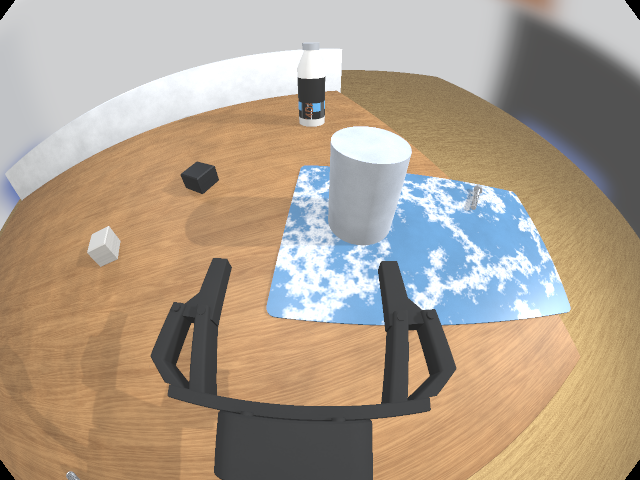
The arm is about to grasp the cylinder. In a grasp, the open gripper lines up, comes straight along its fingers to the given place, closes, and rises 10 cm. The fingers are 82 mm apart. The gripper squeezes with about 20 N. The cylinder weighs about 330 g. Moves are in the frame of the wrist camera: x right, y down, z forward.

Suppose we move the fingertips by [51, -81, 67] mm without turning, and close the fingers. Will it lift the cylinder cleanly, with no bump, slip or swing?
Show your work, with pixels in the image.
Open fingertips: [320, 159] and [414, 164]
Their height above the table: 83 mm
Way in: clear.
The fingers overlap it by 25 mm from their tips.
Width at the pads: 66 mm
Once gripped, the pads press on it about 15° from head-on.
Weight: about 330 g
Center of mass: [365, 186]
The pads can hold that.
Answer: Yes
